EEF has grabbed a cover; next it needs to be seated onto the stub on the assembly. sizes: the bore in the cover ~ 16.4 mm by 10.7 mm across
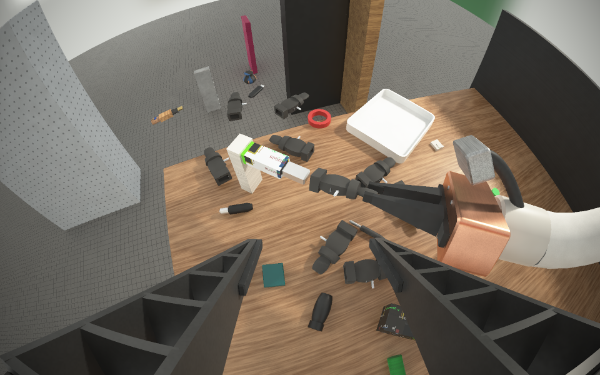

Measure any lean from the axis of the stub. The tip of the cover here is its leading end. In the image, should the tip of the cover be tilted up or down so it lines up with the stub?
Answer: up
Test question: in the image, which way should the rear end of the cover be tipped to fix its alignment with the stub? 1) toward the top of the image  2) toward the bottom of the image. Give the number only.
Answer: 2
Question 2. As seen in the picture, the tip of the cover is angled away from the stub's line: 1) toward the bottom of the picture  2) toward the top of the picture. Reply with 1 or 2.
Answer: 1
